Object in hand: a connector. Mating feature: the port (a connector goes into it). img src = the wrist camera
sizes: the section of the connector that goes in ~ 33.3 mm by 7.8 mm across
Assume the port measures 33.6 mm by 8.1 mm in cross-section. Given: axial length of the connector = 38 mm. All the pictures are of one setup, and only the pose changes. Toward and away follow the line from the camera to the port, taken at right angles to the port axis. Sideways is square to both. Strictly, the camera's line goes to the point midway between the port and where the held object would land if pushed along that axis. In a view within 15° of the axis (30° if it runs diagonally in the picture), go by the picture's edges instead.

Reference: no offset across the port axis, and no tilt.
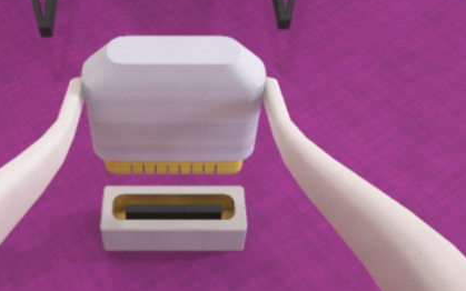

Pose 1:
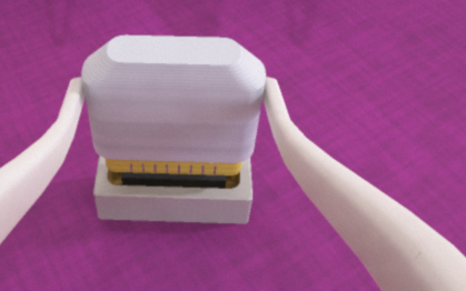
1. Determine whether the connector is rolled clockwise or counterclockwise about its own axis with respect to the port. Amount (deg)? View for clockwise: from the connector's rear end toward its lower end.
0.0°

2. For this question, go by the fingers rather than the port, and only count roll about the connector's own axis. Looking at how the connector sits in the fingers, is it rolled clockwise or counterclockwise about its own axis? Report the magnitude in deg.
2.1° clockwise

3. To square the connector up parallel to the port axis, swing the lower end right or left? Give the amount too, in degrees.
0.1° right
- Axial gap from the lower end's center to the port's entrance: 5.4 mm

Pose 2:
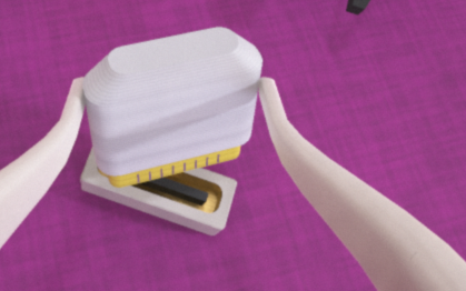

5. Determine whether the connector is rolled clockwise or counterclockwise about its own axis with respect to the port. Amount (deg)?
33.3° counterclockwise

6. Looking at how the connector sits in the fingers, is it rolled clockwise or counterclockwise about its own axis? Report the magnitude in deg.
16.8° counterclockwise

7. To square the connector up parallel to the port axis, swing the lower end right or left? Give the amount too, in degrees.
15.9° left

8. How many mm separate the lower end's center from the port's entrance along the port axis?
Unclear when looking along the axis: about 6 to 22 mm. A look from the side would help.

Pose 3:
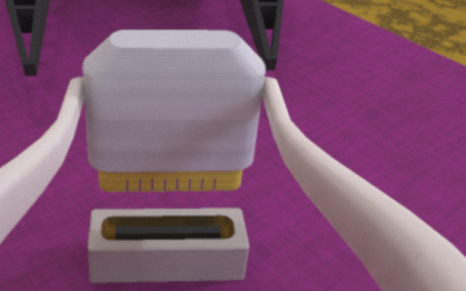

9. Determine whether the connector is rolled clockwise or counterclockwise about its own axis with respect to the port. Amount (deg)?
0.0°

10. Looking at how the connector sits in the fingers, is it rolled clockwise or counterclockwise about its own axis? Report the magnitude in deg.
3.1° counterclockwise

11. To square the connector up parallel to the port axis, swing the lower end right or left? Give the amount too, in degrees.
0.3° left
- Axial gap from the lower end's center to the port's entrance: 15.6 mm

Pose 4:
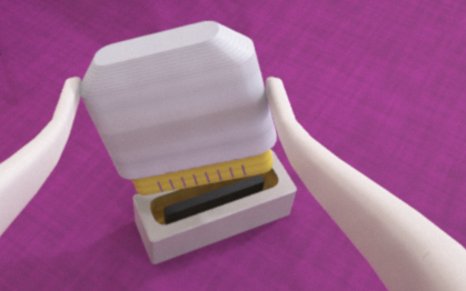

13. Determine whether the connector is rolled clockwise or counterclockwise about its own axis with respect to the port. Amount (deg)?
21.5° clockwise

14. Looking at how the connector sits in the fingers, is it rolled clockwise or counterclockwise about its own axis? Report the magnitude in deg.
1.7° clockwise

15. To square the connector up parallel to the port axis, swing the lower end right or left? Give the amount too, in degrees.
17.9° left
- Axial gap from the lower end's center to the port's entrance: 8.8 mm

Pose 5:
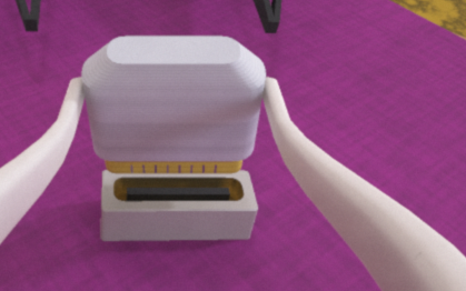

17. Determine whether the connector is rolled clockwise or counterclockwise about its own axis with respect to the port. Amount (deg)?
4.7° clockwise

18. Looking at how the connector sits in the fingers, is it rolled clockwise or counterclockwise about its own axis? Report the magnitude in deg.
0.0°

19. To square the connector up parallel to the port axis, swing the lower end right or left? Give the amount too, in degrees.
4.6° left
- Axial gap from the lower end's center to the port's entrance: 9.7 mm

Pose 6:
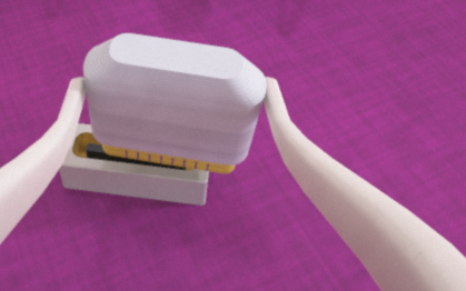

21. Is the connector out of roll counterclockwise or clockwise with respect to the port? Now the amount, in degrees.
1.4° clockwise

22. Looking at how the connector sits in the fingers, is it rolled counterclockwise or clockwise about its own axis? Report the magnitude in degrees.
9.3° clockwise

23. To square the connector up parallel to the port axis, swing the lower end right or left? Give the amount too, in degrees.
1.3° right
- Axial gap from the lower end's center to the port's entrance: 6.5 mm

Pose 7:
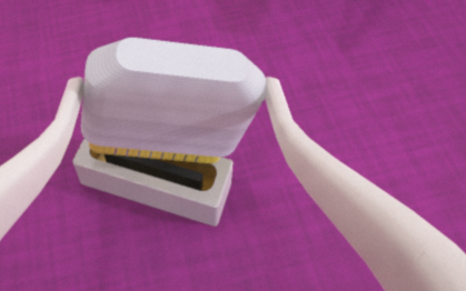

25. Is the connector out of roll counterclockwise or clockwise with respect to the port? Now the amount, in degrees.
18.8° counterclockwise

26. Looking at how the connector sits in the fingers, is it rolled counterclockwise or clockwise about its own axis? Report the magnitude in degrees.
1.1° clockwise

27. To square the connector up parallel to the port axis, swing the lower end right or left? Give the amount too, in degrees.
11.6° right
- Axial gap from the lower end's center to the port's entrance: 4.4 mm
